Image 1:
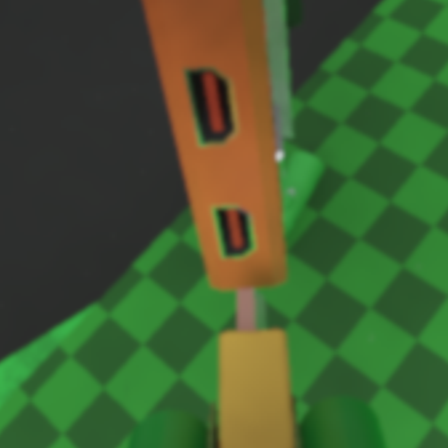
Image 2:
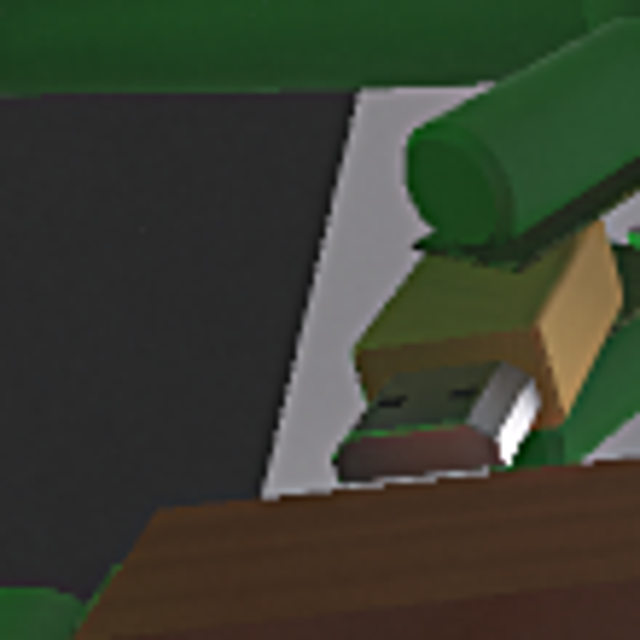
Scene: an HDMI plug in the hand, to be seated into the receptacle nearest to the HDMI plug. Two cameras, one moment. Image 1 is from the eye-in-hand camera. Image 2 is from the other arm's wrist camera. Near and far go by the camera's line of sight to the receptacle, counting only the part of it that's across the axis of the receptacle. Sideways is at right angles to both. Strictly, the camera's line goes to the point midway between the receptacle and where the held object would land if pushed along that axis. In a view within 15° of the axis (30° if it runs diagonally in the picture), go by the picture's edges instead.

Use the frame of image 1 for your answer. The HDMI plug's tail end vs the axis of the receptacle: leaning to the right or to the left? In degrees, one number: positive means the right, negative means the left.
+1
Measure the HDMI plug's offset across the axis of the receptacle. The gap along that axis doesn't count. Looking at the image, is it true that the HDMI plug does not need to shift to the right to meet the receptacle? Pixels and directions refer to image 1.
Yes
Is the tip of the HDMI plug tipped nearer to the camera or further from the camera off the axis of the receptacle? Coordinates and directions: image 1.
Further
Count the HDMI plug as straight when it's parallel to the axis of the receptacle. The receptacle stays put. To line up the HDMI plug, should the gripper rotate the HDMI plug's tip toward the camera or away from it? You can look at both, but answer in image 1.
Rotate the tip 8° toward the camera.
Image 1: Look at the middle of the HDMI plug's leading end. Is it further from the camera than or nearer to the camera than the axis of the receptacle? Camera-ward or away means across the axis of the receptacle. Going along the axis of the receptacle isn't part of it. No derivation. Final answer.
Further
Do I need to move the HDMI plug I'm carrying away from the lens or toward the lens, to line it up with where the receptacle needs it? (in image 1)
I need to move it toward the lens.
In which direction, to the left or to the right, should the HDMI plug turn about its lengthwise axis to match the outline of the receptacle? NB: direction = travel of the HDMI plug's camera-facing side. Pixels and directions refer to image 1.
Left
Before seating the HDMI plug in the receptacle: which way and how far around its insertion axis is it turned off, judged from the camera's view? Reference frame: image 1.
clockwise 6°
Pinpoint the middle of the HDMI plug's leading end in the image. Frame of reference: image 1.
(250, 313)
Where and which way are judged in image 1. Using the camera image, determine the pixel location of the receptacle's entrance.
(235, 232)
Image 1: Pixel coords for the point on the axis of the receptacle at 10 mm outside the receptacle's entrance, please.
(235, 284)
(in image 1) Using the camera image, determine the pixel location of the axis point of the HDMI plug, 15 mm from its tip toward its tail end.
(253, 394)
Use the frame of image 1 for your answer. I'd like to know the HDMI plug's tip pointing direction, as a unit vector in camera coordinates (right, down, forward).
[-0.07, -0.64, 0.76]
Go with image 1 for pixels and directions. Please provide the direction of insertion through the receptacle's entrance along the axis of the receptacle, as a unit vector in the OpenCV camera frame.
[-0.05, -0.75, 0.66]
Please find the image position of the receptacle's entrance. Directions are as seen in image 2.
(488, 551)
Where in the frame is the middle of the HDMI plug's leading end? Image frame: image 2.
(414, 454)
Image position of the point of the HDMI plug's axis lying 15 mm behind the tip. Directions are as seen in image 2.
(479, 349)
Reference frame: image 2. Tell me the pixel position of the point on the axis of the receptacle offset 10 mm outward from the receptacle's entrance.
(514, 471)
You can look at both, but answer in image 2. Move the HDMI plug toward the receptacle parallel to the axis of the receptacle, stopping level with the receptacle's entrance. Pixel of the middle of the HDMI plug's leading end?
(375, 544)
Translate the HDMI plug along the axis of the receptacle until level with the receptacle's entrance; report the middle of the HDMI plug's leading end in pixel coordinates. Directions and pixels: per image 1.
(248, 256)
